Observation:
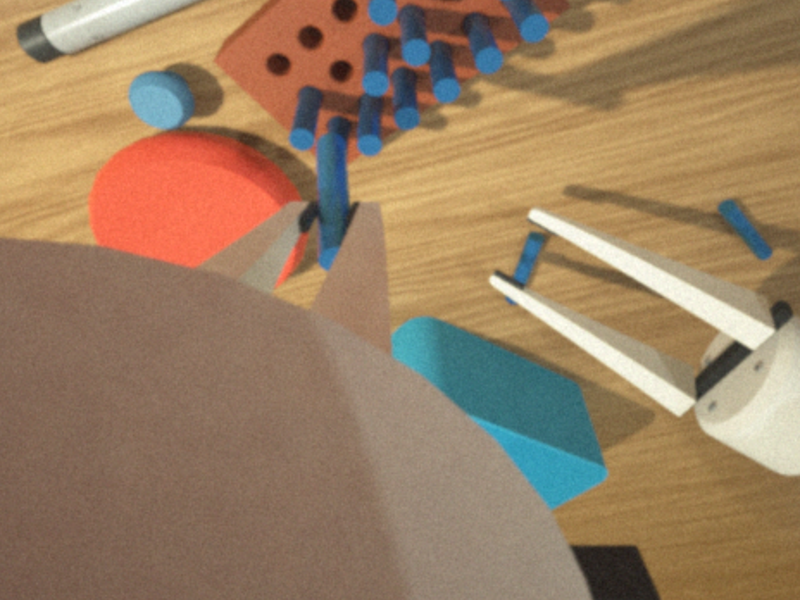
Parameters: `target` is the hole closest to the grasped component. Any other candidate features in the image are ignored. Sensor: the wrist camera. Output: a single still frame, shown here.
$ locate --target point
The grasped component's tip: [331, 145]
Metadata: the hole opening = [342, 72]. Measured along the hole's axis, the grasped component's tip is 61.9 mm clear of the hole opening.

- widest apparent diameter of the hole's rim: 24 px
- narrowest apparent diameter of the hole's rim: 22 px
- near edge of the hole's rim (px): [343, 61]
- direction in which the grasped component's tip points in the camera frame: [-0.14, -0.66, 0.74]
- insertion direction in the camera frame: [-0.05, -0.62, 0.78]
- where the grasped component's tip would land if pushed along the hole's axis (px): [340, 69]

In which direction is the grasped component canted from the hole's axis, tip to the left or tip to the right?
left

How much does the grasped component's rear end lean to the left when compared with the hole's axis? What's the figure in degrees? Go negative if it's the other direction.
-6

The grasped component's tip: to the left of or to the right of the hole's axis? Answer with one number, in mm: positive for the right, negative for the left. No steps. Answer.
-0.9

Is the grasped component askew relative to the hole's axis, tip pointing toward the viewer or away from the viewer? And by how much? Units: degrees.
toward, 2 degrees

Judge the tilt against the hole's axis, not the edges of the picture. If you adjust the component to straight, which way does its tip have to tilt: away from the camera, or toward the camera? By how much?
Away from the camera, 2 degrees

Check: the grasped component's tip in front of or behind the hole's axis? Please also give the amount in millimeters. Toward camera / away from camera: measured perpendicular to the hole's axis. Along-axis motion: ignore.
in front, 1.2 mm
